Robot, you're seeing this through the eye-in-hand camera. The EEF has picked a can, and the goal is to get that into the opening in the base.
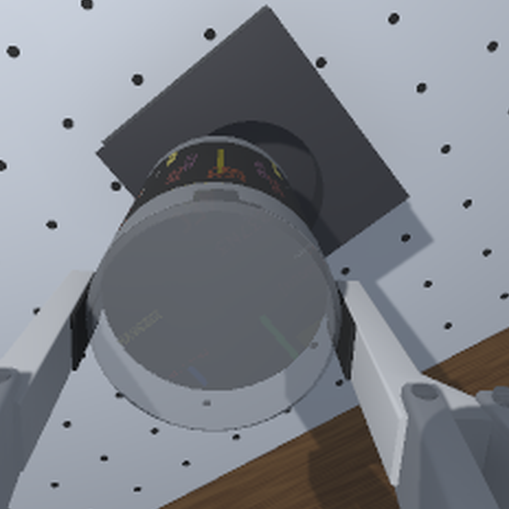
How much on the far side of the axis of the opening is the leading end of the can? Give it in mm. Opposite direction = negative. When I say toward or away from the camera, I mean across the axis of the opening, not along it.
0.2

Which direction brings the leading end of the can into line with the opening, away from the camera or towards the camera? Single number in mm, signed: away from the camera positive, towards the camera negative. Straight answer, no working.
-0.2

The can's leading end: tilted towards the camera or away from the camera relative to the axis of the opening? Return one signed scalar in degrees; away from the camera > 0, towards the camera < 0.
0

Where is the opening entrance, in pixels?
[250, 193]

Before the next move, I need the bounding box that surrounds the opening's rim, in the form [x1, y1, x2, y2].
[177, 120, 323, 261]

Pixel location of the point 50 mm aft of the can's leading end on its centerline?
[215, 252]

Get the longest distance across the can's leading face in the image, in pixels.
143 px

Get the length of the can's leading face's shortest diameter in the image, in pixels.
136 px

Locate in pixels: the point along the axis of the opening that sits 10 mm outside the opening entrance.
[251, 199]

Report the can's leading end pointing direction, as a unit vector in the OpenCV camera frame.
[0.01, -0.27, 0.96]

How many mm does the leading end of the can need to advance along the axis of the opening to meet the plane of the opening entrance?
Can't tell exactly from this far: probably 14 to 41 mm. A closer look would help.

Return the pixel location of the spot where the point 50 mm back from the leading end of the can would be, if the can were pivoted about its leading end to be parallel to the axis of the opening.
[215, 252]

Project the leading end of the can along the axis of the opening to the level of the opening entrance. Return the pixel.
[217, 196]
